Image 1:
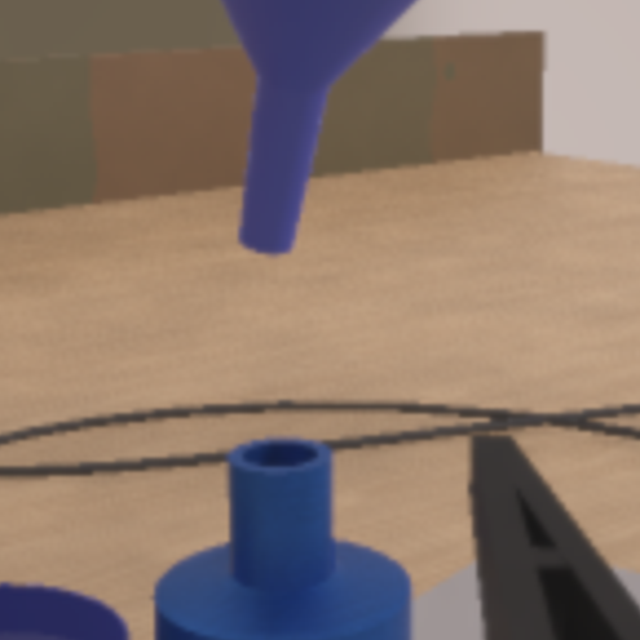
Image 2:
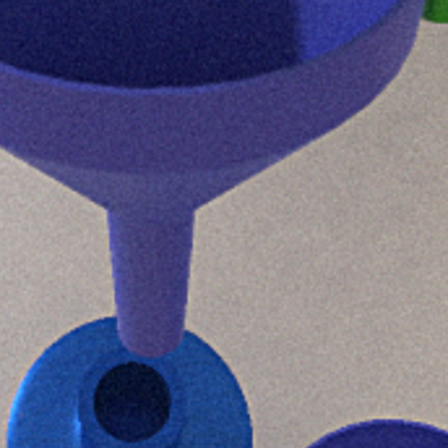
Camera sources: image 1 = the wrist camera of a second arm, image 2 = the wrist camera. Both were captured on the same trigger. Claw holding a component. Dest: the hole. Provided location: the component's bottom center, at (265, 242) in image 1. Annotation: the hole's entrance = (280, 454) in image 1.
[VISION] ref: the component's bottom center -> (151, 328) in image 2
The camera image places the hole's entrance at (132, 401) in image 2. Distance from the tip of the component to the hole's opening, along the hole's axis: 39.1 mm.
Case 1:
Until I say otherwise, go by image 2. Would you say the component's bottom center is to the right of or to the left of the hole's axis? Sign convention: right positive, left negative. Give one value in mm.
+2
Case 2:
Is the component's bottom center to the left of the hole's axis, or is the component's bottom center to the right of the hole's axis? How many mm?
Right, 2 mm
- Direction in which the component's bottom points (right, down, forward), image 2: [0.00, 0.77, 0.64]
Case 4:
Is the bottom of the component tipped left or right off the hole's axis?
Right
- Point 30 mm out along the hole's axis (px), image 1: (276, 291)
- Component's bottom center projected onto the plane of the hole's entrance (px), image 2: (144, 399)
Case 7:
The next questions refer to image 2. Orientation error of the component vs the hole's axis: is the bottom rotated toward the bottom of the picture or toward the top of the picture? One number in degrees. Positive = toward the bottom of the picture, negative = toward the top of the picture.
+18
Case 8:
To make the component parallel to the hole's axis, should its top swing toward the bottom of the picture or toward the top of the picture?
Down
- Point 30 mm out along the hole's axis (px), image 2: (135, 349)
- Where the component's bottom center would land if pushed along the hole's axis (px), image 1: (271, 457)
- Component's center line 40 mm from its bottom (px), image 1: (303, 21)
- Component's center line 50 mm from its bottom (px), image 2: (151, 77)
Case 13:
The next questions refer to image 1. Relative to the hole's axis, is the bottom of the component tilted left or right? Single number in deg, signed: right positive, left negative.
-10
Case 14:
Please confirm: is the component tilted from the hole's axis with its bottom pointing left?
Yes
